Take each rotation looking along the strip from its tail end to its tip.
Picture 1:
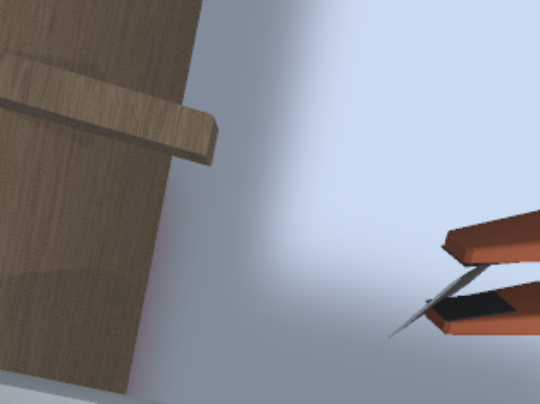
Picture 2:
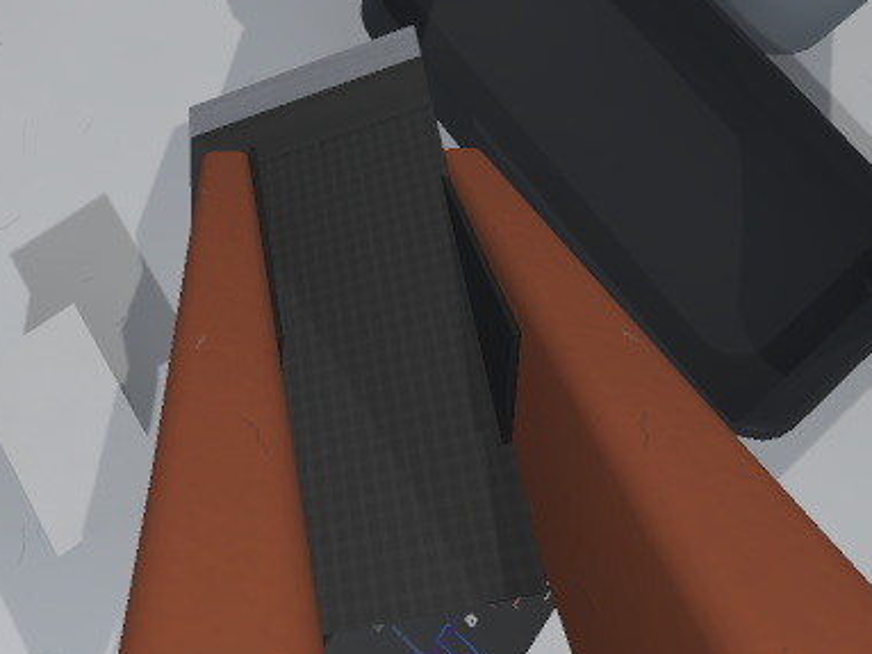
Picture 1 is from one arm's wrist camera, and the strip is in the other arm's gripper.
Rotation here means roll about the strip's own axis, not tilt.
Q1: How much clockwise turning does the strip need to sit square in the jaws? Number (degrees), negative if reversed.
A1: 29
